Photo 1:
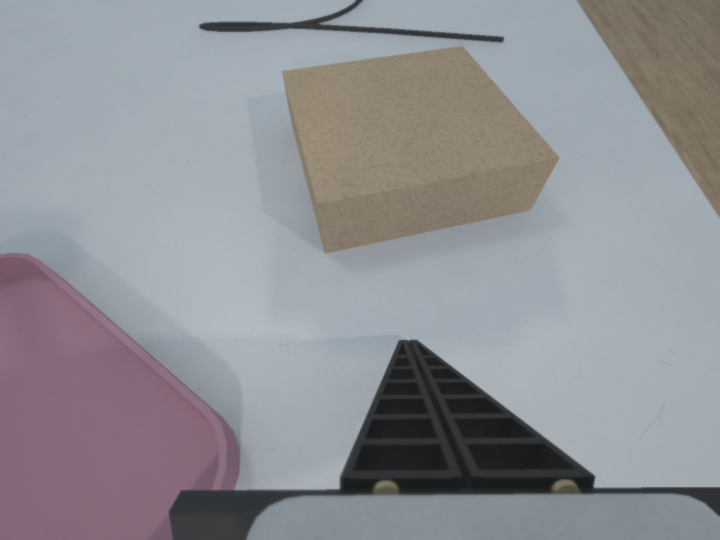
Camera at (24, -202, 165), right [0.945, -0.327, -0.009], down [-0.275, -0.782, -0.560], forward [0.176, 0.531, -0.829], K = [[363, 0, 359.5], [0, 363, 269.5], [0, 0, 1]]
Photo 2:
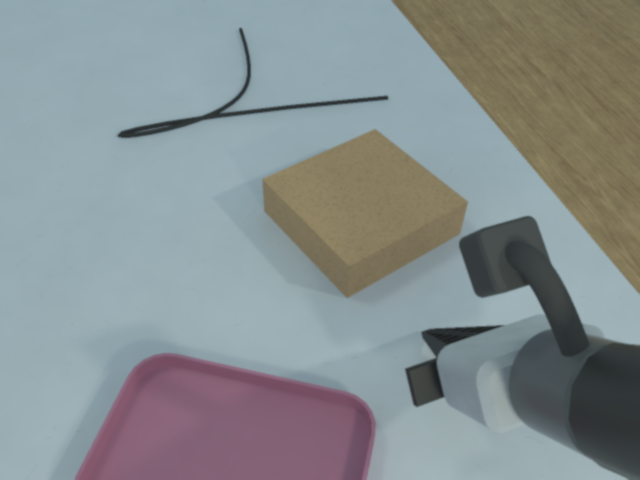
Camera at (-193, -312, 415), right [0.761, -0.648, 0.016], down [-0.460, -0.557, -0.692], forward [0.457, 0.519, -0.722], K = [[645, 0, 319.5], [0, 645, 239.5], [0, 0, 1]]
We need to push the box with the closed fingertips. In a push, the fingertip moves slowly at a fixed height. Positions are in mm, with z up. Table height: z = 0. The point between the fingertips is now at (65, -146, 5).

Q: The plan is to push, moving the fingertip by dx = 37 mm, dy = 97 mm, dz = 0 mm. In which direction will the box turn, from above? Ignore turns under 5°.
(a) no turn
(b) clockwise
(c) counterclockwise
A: a

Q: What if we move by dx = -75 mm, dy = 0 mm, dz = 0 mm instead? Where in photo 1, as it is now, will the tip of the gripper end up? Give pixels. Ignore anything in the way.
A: (246, 399)

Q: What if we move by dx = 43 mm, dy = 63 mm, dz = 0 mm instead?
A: (434, 225)

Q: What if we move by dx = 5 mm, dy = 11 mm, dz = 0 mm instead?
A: (409, 321)

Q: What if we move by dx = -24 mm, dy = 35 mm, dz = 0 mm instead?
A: (336, 297)

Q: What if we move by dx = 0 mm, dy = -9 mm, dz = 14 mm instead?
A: (419, 349)
